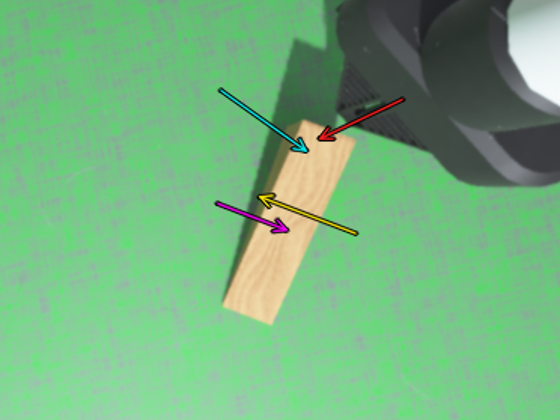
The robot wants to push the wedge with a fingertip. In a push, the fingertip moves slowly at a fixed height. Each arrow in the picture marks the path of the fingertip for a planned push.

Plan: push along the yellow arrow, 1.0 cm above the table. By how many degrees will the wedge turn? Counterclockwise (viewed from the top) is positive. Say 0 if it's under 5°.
-30
